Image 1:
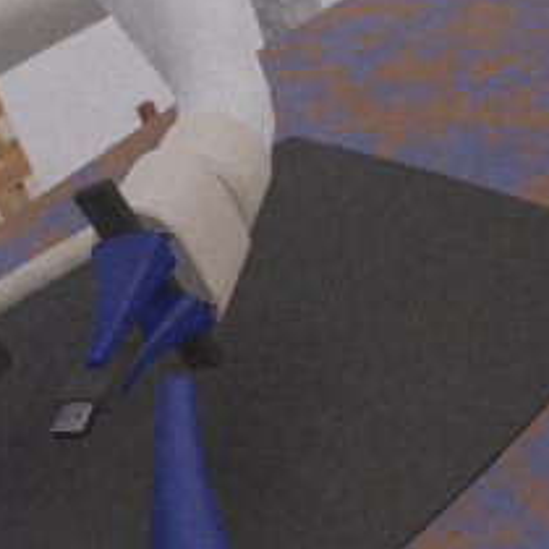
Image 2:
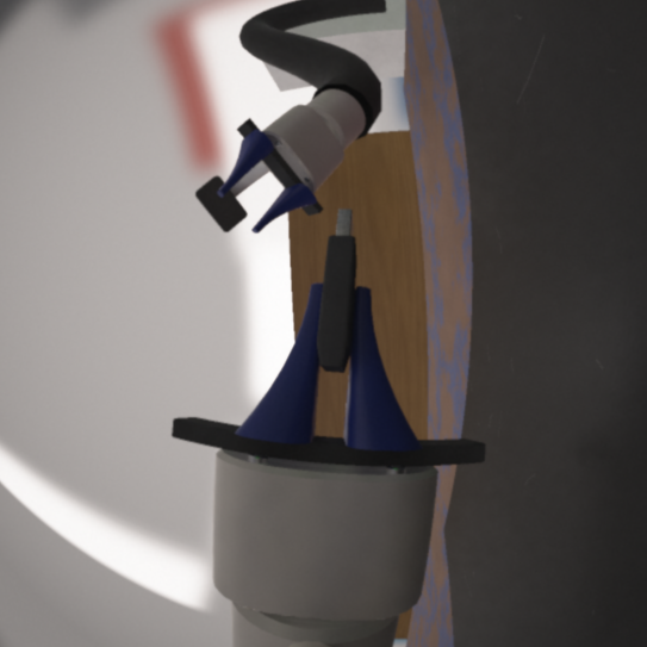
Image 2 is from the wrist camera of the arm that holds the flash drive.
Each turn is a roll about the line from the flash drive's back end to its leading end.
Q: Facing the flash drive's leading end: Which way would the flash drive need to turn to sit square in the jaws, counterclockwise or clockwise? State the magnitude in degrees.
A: Counterclockwise, 6°
